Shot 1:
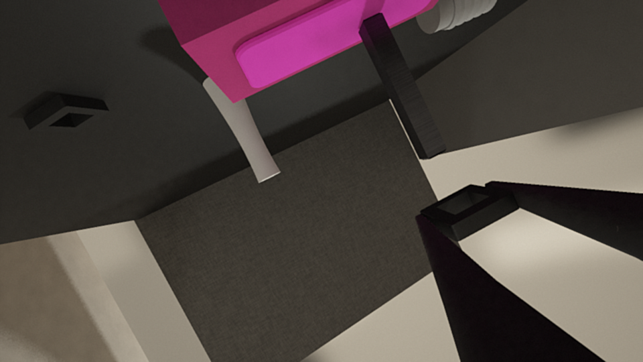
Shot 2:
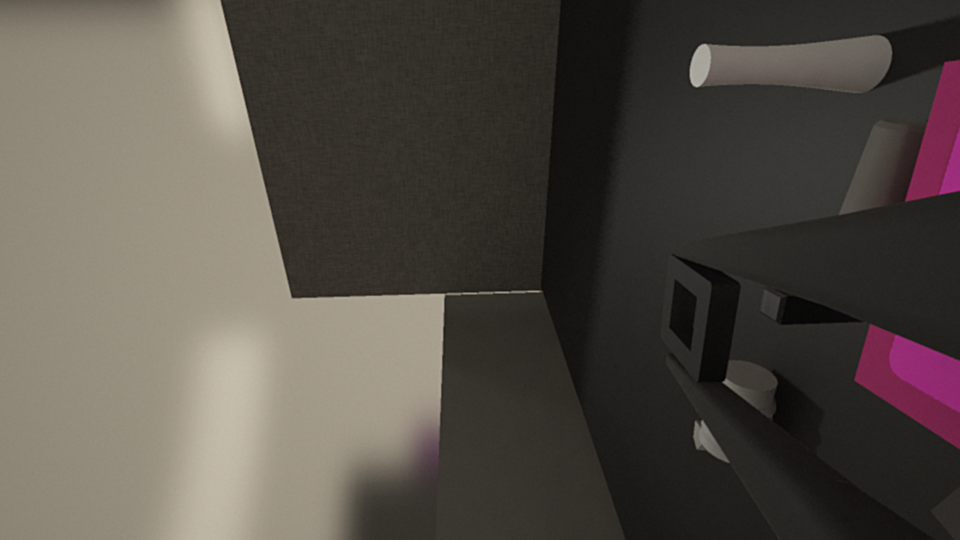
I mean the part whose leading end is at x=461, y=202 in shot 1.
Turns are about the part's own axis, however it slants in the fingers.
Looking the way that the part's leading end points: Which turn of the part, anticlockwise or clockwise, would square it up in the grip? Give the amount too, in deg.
8.3° anticlockwise
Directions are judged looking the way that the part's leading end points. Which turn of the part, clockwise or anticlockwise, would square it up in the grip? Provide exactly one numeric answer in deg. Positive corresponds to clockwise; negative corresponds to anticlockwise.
-8.3
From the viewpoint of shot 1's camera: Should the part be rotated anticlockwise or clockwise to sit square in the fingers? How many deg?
8.3° clockwise
